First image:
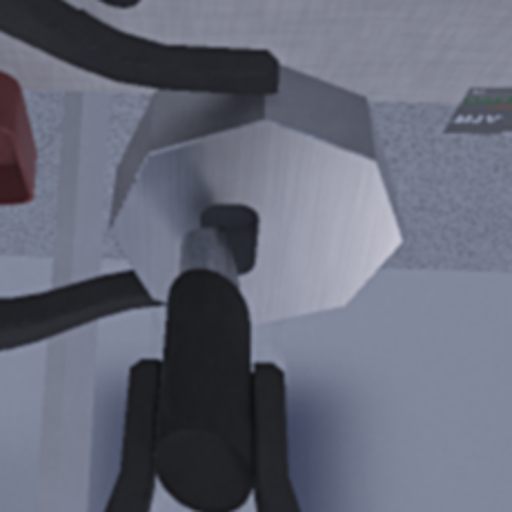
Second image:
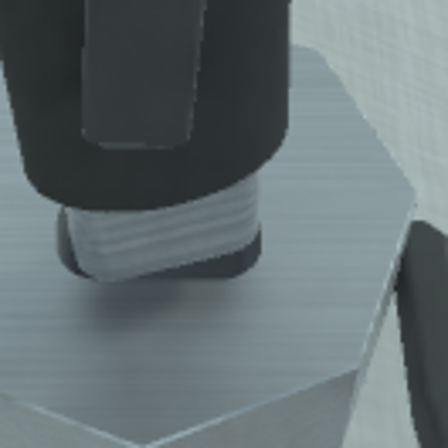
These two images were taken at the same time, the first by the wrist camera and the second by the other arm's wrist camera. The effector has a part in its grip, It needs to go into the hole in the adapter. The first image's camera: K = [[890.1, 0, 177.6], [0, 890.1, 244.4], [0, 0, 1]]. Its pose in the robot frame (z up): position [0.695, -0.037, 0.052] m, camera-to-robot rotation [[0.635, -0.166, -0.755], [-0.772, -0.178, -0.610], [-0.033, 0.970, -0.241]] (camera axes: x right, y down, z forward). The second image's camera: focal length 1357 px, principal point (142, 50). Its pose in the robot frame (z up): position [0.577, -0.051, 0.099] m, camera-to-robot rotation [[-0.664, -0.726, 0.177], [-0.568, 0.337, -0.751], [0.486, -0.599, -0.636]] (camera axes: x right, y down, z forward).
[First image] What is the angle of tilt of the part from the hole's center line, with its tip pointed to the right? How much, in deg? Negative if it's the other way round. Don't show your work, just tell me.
0
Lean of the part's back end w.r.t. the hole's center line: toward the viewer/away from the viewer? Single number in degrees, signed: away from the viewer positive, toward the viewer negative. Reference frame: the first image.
-4
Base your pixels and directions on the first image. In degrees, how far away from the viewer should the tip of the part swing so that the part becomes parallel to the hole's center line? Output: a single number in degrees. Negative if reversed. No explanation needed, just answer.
-4
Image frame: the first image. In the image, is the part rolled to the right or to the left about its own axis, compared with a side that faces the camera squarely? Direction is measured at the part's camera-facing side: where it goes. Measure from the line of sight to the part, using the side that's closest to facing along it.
left
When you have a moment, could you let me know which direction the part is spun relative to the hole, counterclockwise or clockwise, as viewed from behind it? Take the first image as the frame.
Counterclockwise
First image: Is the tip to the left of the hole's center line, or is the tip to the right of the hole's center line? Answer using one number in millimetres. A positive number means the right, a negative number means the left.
-2.9
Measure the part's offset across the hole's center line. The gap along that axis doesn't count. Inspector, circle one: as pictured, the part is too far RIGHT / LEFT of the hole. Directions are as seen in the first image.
Left
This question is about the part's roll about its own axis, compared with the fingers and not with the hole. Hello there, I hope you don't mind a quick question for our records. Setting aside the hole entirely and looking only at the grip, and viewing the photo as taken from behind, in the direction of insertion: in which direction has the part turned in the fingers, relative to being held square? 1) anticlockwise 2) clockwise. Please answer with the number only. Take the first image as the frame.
1
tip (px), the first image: (211, 261)
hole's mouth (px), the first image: (228, 241)
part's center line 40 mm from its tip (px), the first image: (203, 467)
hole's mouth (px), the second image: (158, 232)
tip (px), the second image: (165, 230)
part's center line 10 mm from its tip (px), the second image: (158, 157)
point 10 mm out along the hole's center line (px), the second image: (159, 162)
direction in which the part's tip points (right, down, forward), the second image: [0.07, 0.67, 0.74]
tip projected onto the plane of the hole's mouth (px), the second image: (164, 259)
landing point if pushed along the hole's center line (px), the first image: (211, 242)
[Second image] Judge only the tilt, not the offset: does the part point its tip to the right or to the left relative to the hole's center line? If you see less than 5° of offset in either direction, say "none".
none
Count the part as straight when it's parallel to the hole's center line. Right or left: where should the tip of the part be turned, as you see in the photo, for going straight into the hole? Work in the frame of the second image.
left
